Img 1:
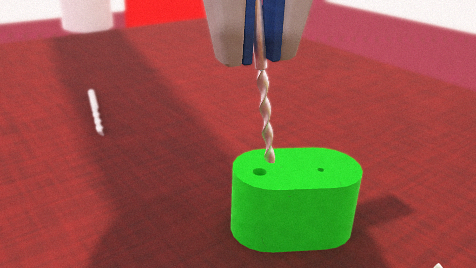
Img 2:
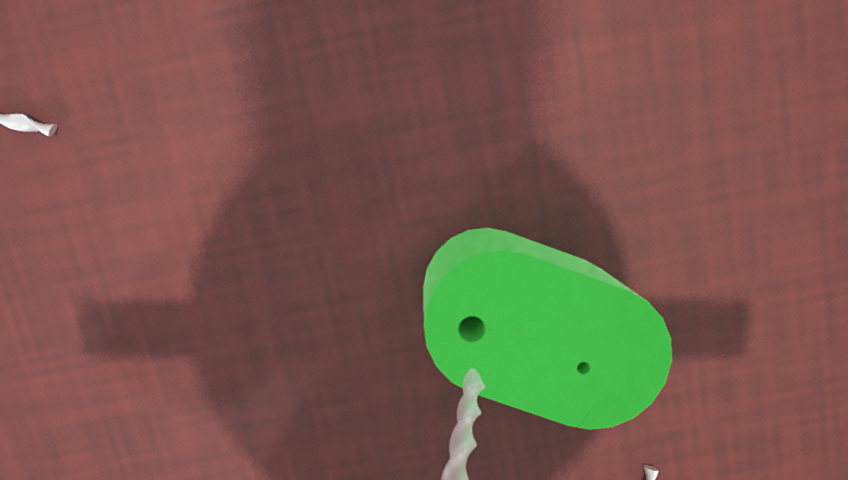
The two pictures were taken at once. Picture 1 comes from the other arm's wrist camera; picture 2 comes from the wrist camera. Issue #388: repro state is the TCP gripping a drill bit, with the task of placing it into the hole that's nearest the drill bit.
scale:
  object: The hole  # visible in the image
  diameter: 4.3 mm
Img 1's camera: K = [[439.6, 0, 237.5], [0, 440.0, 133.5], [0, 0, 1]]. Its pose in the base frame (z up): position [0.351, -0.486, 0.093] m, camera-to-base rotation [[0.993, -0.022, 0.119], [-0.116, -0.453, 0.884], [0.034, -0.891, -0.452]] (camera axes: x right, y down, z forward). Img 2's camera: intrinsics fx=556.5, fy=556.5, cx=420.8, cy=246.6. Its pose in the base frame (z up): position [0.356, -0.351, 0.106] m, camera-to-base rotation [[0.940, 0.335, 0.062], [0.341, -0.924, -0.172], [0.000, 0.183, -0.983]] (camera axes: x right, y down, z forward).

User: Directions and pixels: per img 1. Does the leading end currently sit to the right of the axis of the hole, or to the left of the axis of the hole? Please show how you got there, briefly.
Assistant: Leading end at (269,161), hole at (259,171)
Gap along the axis ≈ 6.5 mm
Pushed straight in, it lands at (268,180)
Its miss has a component of 9.4 px to the right
Scale that way ≈ 3.38 px/mm
Offset = 9.4 / 3.38 = 2.8 mm
Answer: right
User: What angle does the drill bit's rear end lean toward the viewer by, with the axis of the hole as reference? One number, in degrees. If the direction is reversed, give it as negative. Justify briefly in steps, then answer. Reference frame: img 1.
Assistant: Leading end at (269,161)
30 mm back along its center line: (260,63)
If it were straight, that would be at (277,59)
The difference has a component of 3.7 px toward the viewer
At about 1.2 px/mm, that's 3.7 / 1.2 = 3.1 mm
Its rear end leans asin(3.1 / 30) = 6° that way, so its leading end points away from the viewer
Answer: 6
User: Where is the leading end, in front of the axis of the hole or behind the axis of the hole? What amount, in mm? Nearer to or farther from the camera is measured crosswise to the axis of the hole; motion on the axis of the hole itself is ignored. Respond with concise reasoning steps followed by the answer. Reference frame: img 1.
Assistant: Img 1: leading end at (269,161), hole at (259,171)
Img 2: leading end at (475,377), hole at (471,329)
Let g be the gap along the axis, d the offset away from img 1's camera, and s the offset to the right in img 1
s ≈ 2.8 mm
In img 1 it looks 3.2 mm out along the axis: 0.85 g + 0.52 d - 0.01 s = 3.2
In img 2 it looks 6.9 mm out along the axis: 0.34 g - 0.64 d + 0.69 s = 6.9
Solving: g = 6.5 mm, d = -4.3 mm
Answer: in front, 4.3 mm
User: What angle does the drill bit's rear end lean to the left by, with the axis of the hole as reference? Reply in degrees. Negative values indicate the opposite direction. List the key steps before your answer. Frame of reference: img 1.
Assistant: Leading end at (269,161)
30 mm back along its center line: (260,63)
If it were straight, that would be at (277,59)
The difference has a component of 16.6 px to the left
At about 3.98 px/mm, that's 16.6 / 3.98 = 4.2 mm
Its rear end leans asin(4.2 / 30) = 8° that way, so its leading end points to the right
Answer: 8
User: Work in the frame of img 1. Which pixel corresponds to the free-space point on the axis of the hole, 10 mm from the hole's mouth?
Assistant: (261,142)
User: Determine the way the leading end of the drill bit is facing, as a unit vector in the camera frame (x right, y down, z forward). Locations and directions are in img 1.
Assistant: [0.11, 0.84, 0.53]
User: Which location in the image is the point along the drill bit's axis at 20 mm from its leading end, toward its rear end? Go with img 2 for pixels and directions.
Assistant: (461,452)
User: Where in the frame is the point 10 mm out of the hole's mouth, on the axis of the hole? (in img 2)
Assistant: (478,352)
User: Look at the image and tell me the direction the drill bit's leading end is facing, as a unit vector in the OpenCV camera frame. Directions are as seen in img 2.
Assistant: [0.17, -0.19, 0.97]
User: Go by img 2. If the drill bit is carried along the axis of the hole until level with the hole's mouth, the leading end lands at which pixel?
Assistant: (471,360)
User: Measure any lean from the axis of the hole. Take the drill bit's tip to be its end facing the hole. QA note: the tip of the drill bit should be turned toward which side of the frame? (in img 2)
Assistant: Left
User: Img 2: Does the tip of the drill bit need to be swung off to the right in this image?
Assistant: No.
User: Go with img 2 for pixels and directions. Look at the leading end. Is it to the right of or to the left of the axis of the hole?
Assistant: left
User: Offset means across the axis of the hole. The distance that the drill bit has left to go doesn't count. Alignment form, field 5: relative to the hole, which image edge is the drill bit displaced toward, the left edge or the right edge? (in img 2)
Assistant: Left edge
